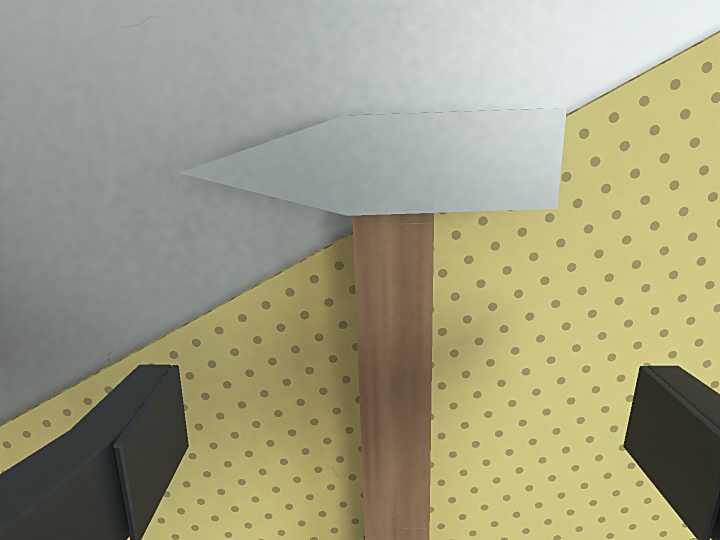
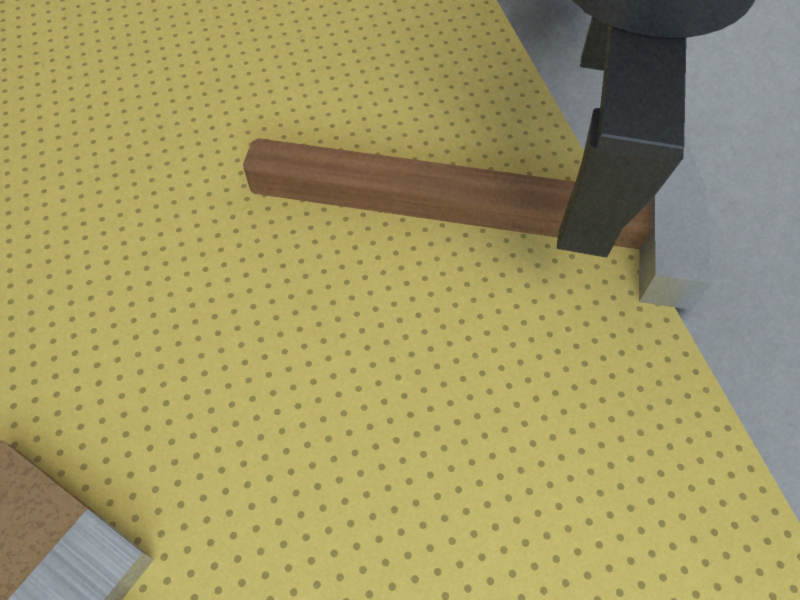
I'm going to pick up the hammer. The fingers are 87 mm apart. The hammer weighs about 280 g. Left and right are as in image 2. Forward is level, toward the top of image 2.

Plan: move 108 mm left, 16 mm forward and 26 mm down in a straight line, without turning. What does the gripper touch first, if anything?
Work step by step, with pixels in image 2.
Path of the gripper's tip: [593, 146] to [326, 160]
Height above the table: 49 mm to 24 mm
Nothing is in the way.
Answer: Nothing
